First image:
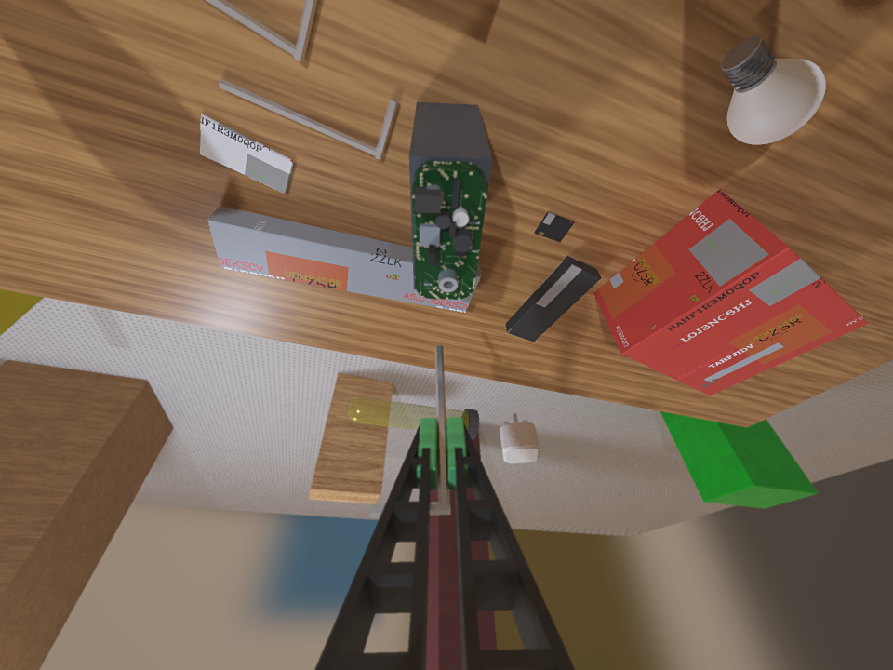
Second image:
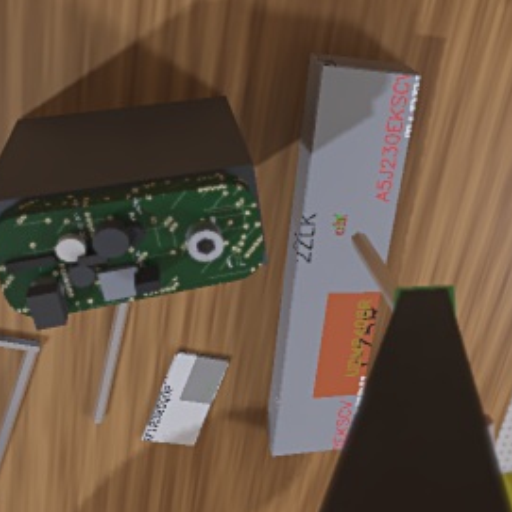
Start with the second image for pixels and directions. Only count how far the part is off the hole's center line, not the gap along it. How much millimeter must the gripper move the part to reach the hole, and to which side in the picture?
34.8 mm to the left
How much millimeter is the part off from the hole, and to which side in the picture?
34.8 mm to the right
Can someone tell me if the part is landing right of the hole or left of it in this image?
It's landing right of it.
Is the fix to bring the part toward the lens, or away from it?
Toward the lens, 10.7 mm.
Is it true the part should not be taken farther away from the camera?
Yes
